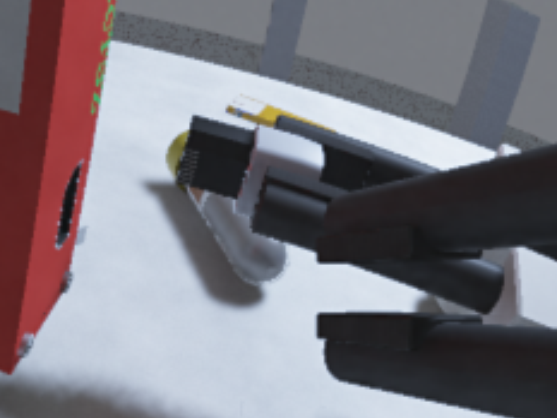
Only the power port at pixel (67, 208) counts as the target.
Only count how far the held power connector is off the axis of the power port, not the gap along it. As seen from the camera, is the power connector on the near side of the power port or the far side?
far
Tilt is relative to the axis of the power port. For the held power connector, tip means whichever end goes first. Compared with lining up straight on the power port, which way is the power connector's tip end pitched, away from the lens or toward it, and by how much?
Toward the lens, 5°
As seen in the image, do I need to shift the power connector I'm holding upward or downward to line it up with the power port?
downward
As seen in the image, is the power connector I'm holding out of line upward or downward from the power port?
upward
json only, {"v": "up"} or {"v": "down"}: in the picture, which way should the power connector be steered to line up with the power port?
{"v": "down"}
